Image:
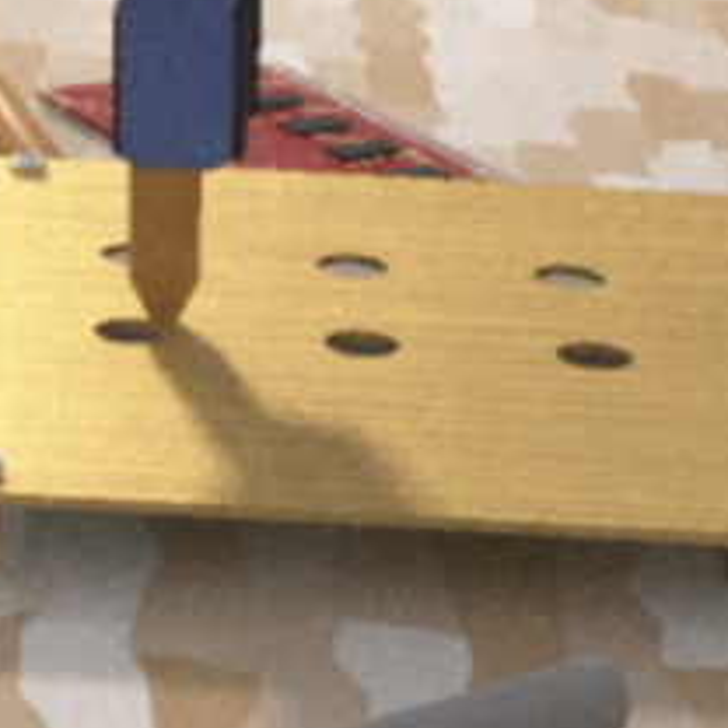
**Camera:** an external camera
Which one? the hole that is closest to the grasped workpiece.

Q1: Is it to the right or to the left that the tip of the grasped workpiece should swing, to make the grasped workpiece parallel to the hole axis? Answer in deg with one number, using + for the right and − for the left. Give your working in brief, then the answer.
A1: Tip at (164, 319)
10 mm back along its center line: (164, 244)
If it were straight, that would be at (168, 244)
The difference has a component of 3.8 px to the left
At about 8.01 px/mm, that's 3.8 / 8.01 = 0.5 mm
Its tail end leans asin(0.5 / 10) = 3° that way, so its tip points to the right
=> -3

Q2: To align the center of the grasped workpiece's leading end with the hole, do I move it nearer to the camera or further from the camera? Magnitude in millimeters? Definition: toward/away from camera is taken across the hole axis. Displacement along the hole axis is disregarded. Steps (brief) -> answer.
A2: Tip at (164, 319), hole at (131, 331)
Gap along the axis ≈ 0.2 mm
Pushed straight in, it lands at (164, 321)
Its miss has a component of 11.9 px further from the camera
Scale that way ≈ 2.82 px/mm
Offset = 11.9 / 2.82 = 4.2 mm
=> 4.2 mm nearer

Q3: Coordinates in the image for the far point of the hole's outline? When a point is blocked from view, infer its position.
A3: (132, 317)

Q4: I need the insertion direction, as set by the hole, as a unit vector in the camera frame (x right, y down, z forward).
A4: [-0.03, 0.91, 0.41]

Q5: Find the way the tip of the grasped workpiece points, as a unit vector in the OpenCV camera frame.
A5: [0.02, 0.91, 0.40]

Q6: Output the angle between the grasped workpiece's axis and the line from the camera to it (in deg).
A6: 70
